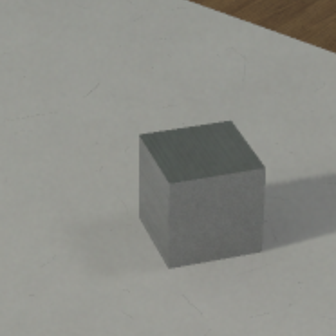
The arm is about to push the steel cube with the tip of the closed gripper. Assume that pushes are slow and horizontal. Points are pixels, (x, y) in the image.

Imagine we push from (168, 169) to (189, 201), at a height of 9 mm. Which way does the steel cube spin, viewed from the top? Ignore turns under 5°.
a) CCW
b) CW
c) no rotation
c

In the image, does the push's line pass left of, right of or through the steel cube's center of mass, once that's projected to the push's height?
Through it

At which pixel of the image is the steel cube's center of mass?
(200, 193)

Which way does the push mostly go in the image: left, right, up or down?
down
